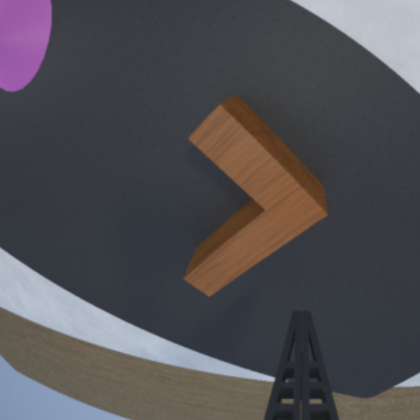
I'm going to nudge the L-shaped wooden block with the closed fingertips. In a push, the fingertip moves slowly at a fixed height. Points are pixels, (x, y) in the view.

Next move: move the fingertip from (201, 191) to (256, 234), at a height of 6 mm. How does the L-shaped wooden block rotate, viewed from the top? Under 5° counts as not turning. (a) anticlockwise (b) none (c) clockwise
a
